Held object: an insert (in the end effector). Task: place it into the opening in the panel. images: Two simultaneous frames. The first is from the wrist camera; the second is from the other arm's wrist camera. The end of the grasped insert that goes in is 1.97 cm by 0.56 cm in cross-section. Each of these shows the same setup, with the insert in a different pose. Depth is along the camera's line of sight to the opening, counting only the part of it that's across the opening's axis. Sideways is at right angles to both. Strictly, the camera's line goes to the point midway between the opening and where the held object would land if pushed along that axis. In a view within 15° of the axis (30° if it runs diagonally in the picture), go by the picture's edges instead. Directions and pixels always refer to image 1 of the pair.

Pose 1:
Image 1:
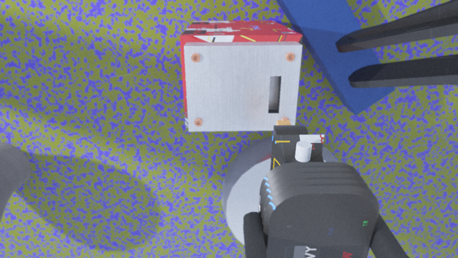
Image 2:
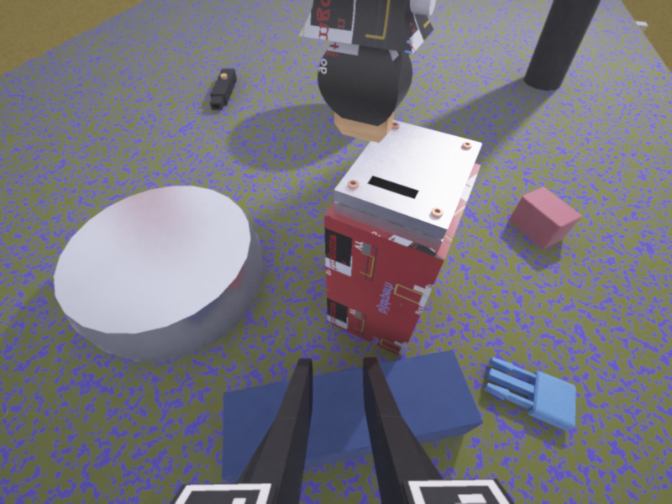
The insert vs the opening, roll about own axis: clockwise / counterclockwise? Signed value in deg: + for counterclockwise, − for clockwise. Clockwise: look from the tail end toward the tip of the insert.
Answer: 0
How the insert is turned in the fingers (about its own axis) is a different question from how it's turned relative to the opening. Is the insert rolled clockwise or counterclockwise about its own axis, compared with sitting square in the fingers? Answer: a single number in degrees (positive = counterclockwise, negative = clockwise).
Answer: 0
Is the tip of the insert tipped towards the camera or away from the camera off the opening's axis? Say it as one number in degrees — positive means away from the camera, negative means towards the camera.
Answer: -2
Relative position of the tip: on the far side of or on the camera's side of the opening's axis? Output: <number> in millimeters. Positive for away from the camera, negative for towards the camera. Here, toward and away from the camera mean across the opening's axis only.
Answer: 13
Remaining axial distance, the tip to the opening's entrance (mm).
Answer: 19 mm

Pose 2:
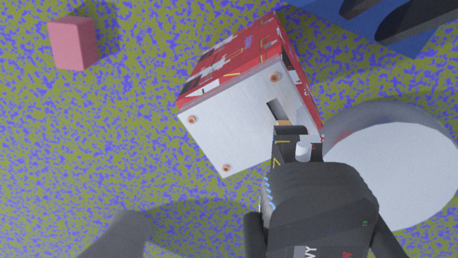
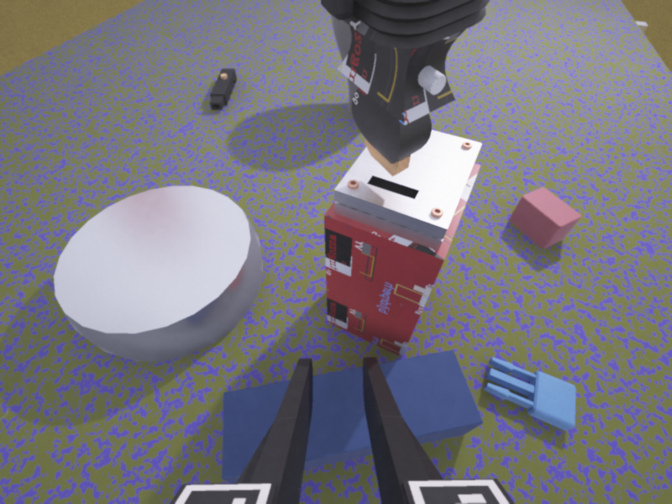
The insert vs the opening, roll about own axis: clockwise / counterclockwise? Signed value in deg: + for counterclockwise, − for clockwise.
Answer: -31
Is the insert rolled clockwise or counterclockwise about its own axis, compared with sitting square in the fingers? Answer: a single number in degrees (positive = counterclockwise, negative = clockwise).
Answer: 0
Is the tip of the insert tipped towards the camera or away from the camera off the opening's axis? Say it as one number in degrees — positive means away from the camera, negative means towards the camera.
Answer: 3
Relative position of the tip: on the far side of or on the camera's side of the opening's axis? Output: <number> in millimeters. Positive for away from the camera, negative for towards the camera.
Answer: 6
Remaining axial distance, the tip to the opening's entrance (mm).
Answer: 7 mm

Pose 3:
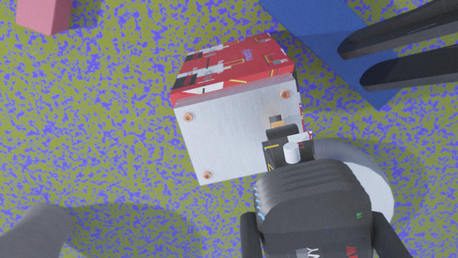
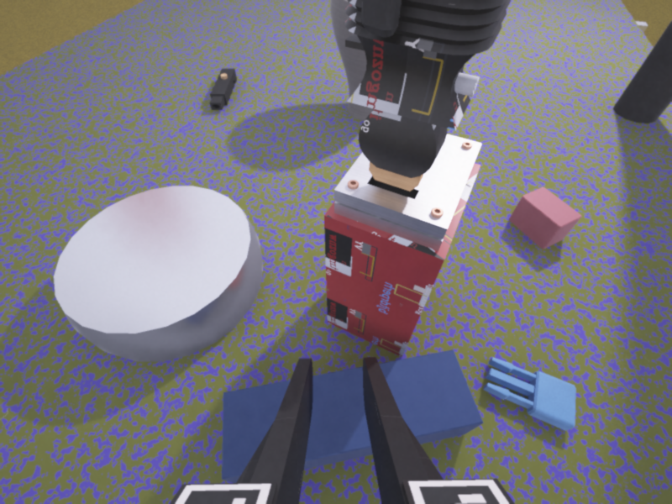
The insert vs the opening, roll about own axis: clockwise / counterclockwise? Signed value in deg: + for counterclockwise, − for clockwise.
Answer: 0
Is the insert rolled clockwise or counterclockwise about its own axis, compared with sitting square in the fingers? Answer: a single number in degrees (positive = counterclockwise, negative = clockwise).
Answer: 14
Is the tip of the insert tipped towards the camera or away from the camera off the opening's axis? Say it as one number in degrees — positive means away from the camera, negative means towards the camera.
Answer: 0
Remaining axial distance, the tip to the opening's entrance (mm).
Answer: 2 mm

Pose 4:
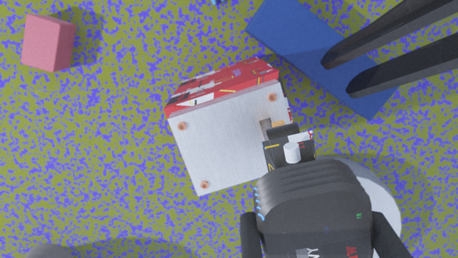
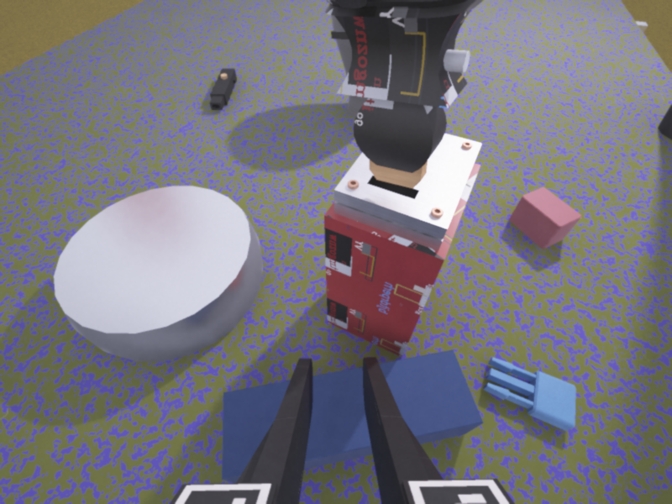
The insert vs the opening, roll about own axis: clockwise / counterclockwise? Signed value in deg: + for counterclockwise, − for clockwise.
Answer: -4
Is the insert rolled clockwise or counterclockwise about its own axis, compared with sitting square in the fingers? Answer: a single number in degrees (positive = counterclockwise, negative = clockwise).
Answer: 14
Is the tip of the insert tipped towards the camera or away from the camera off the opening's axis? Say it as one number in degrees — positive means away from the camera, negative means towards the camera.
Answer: -7
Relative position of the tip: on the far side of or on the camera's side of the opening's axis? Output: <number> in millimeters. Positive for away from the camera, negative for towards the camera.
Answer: -1
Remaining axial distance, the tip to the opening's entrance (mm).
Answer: 7 mm

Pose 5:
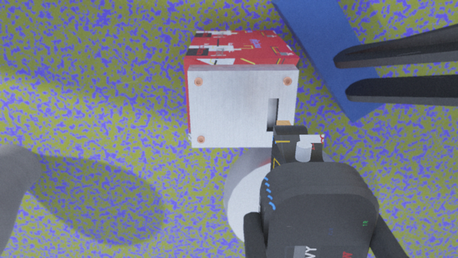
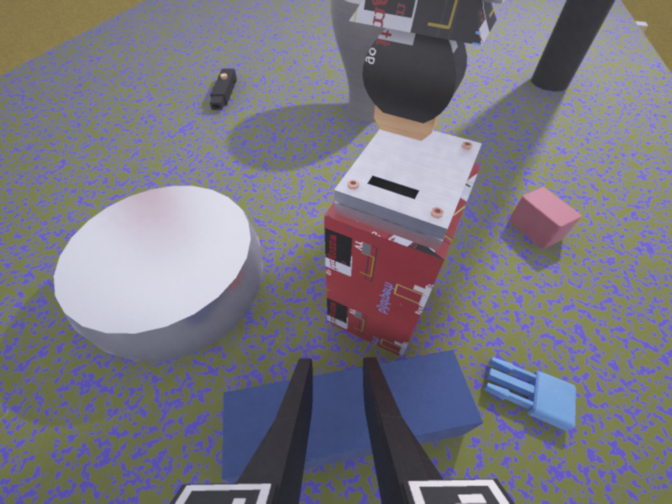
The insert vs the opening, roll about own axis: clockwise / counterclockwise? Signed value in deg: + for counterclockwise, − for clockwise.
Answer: 0
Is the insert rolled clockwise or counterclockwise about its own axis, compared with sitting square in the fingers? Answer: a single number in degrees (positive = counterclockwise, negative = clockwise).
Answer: 0
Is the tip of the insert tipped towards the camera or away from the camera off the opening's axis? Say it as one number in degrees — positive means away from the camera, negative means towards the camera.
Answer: 0
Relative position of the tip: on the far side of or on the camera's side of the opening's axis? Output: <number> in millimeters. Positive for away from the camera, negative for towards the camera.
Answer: 0
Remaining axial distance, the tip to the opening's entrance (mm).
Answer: 24 mm
